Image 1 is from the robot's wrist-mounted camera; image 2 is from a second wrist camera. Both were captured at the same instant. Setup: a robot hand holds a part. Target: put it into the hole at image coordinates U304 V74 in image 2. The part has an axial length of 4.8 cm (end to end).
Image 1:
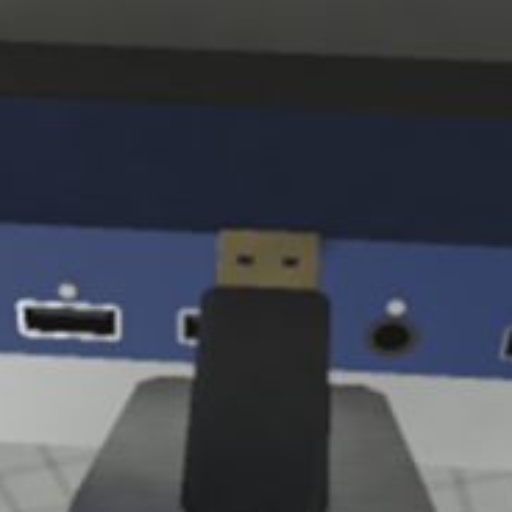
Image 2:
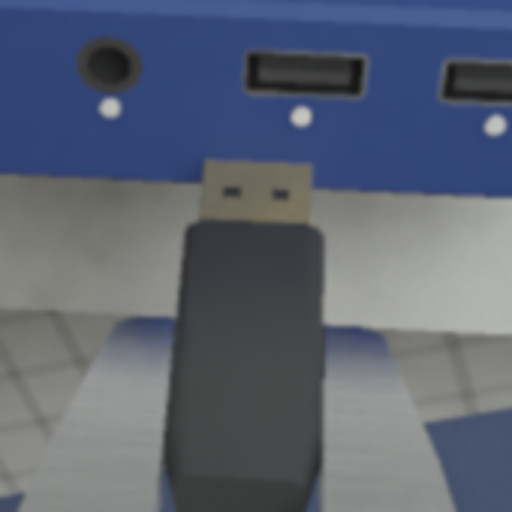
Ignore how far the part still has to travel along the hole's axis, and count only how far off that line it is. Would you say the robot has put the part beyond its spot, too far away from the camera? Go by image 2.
Yes
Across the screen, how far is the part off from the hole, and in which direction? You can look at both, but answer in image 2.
5 mm to the left
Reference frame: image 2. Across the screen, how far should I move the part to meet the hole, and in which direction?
5 mm to the right
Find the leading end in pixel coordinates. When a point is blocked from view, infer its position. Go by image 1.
(268, 245)
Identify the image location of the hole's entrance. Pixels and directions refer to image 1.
(229, 328)
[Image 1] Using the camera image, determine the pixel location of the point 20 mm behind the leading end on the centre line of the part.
(262, 358)
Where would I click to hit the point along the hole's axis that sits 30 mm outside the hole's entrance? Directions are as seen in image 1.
(216, 502)
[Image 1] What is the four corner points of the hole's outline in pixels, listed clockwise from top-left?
(181, 311), (278, 316), (276, 345), (181, 340)
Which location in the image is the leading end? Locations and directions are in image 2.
(257, 176)
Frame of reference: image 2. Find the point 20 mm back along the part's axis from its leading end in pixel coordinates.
(250, 298)
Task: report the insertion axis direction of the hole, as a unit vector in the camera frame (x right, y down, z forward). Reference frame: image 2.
[0.08, -0.76, 0.65]
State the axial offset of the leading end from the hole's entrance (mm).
0
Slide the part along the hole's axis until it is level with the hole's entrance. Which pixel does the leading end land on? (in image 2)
(257, 176)
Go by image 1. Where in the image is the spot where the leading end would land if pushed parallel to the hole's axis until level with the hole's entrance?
(268, 245)
